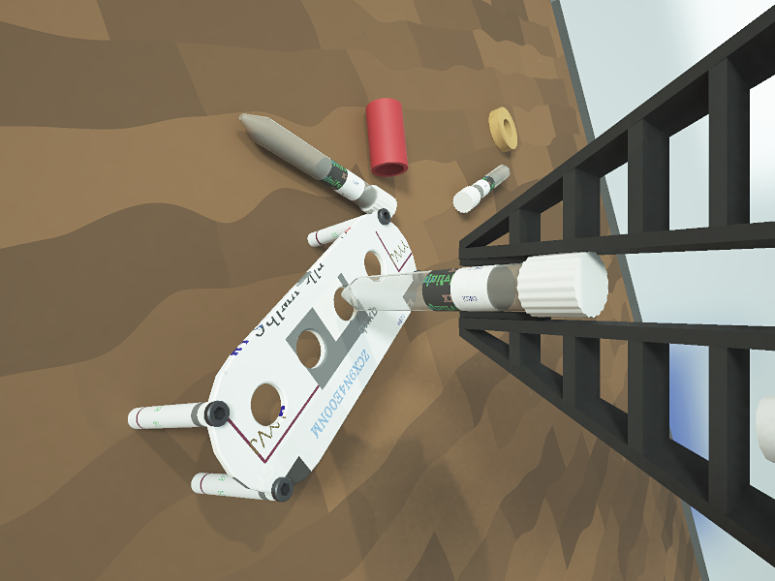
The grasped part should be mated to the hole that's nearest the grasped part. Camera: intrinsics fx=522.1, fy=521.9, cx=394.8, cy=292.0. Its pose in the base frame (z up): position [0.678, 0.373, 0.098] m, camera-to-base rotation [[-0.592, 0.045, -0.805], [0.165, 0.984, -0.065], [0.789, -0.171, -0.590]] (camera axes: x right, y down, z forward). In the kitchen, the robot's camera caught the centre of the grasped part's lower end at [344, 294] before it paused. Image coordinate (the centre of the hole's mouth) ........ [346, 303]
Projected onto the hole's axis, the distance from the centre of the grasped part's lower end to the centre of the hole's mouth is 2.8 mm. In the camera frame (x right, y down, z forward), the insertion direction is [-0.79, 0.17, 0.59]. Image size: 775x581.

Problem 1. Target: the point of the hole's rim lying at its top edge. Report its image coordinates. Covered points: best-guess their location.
[343, 286]
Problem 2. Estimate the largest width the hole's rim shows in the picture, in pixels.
35
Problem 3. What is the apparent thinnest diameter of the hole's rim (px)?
23
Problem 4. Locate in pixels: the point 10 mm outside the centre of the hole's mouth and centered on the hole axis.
[374, 297]
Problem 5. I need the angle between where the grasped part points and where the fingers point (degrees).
6
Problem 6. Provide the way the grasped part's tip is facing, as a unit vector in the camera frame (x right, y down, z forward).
[-0.65, 0.03, 0.76]
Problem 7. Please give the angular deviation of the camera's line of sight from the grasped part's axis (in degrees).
35
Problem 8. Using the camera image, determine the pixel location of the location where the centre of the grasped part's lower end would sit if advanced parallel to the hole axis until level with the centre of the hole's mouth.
[337, 296]
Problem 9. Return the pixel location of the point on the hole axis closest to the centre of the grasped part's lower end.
[354, 302]
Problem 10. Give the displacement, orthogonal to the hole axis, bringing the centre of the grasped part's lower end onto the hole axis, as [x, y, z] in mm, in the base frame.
[-3.5, 2.2, 0.0]
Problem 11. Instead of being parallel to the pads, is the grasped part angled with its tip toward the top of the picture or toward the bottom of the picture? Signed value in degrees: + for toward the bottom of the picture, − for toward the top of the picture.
2
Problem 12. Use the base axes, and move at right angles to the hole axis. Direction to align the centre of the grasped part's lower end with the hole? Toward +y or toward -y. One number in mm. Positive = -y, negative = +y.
-2.2
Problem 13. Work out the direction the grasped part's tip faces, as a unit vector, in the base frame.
[-0.23, -0.13, -0.97]
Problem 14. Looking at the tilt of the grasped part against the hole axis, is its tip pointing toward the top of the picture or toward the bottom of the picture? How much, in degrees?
6 degrees up
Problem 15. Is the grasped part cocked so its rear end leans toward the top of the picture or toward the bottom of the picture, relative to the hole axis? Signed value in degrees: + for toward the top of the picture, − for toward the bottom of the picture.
-6
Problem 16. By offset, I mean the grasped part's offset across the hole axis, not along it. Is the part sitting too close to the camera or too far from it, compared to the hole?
Too close
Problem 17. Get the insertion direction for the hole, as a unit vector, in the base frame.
[0.00, 0.00, -1.00]
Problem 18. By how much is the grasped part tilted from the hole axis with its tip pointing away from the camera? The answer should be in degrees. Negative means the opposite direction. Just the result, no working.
14
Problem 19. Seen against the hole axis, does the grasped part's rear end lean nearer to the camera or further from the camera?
Nearer
